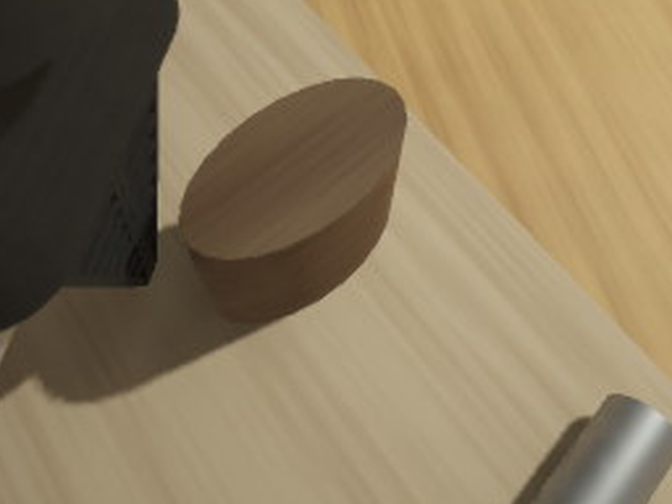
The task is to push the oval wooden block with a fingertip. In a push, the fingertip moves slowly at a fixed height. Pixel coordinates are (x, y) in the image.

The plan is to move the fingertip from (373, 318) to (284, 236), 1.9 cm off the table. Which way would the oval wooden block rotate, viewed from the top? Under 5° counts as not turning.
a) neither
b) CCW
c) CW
c
